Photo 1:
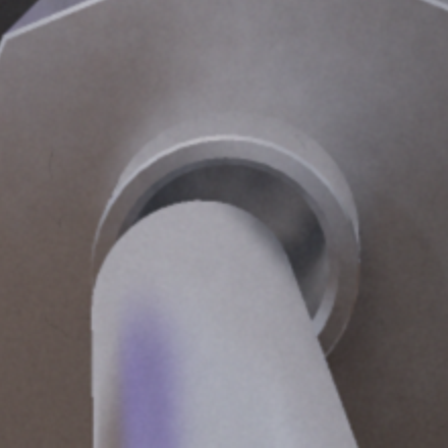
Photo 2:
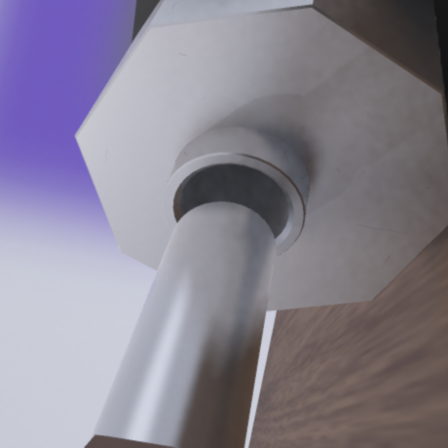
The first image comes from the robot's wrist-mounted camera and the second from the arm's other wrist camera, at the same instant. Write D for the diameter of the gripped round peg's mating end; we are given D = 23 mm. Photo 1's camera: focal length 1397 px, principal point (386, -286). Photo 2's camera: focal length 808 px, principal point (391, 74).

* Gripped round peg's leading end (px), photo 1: (194, 301)
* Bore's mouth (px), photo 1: (225, 270)
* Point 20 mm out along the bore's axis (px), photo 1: (210, 346)
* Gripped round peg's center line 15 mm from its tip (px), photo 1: (205, 361)
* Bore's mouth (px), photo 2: (233, 212)
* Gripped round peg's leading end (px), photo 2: (223, 248)
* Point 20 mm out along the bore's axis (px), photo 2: (217, 273)
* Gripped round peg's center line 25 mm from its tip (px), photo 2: (204, 318)
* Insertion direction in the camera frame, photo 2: [0.00, -0.49, 0.87]
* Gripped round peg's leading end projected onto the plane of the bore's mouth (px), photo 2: (230, 221)
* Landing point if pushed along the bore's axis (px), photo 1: (202, 268)
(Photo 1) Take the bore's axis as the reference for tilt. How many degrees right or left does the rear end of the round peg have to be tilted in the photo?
10.0° left.
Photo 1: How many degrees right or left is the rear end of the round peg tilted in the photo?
10.0° right.
